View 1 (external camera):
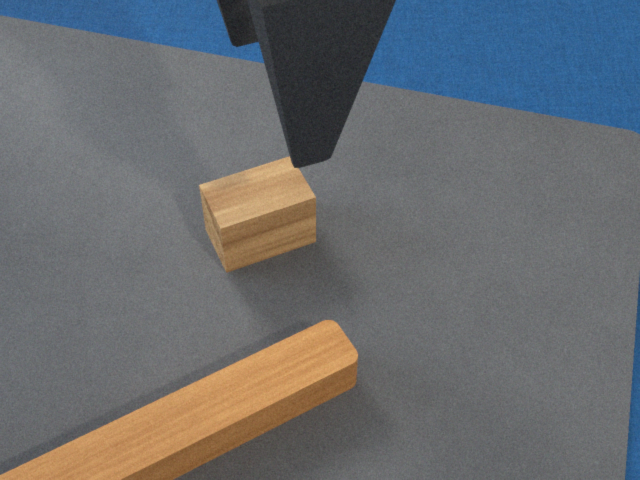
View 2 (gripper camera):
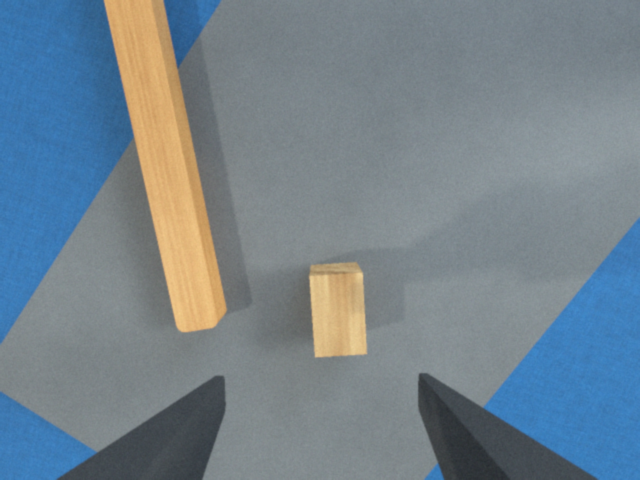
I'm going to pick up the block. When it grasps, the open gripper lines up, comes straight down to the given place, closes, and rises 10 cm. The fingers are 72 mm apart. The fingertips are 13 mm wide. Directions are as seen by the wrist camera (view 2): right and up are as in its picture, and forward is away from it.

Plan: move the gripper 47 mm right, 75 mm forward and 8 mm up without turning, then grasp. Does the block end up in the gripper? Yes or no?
No

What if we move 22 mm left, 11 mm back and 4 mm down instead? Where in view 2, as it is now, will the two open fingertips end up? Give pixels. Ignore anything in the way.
(152, 417) and (361, 415)

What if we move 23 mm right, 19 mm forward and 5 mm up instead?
(290, 361) and (460, 359)

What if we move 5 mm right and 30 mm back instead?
(214, 435) and (463, 433)

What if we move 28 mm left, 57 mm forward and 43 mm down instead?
(199, 428) and (335, 427)
